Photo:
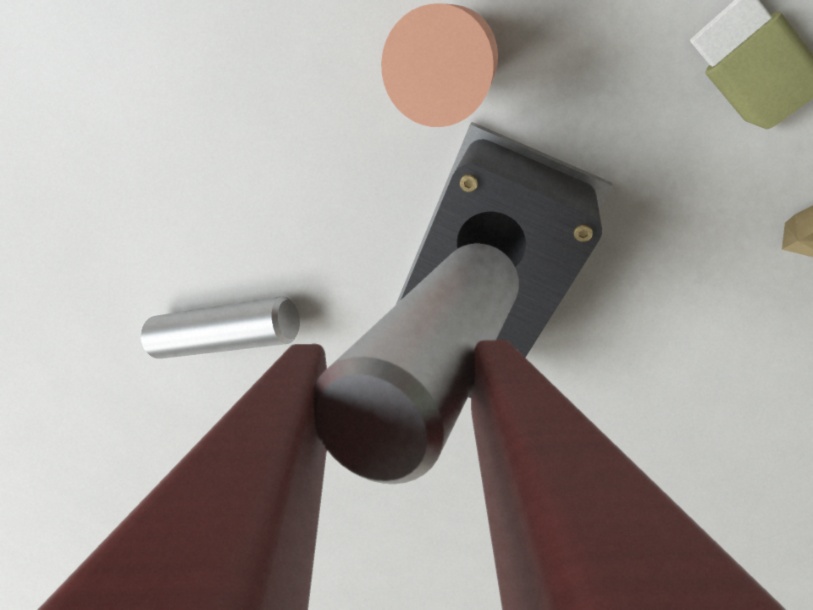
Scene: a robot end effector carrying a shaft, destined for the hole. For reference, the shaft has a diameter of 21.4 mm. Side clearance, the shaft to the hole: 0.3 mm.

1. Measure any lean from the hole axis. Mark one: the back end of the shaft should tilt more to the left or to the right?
right
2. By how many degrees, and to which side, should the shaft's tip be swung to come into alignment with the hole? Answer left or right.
7 degrees, left
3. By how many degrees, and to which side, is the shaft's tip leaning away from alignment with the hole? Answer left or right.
7 degrees, right
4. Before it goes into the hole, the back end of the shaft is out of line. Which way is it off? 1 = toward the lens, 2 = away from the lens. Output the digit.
1
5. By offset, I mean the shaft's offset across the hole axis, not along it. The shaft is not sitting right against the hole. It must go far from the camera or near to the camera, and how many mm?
Far from the camera, by 2 mm.
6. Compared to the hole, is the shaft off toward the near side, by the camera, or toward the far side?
Toward the near side, 2 mm.
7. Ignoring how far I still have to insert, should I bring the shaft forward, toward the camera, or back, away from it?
I should bring it back.
